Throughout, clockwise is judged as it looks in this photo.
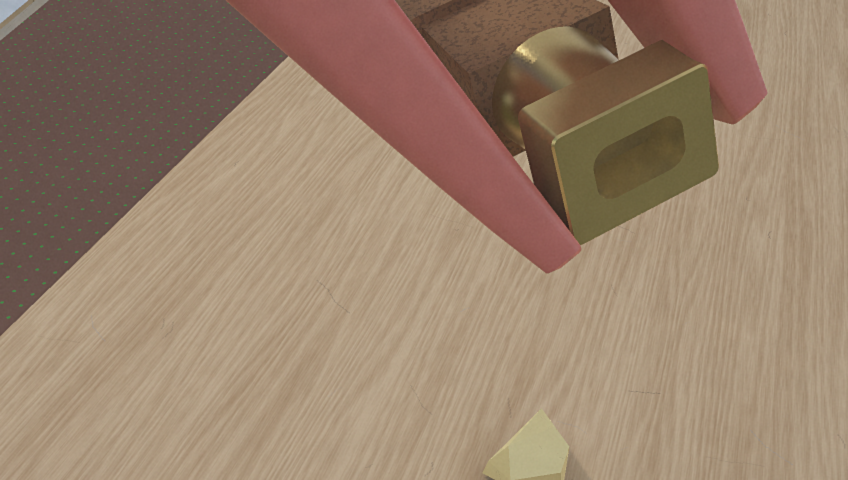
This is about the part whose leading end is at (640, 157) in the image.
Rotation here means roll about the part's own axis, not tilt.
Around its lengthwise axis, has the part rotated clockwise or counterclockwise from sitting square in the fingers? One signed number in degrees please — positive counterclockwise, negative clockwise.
-17
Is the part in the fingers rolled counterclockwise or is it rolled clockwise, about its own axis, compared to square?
Clockwise
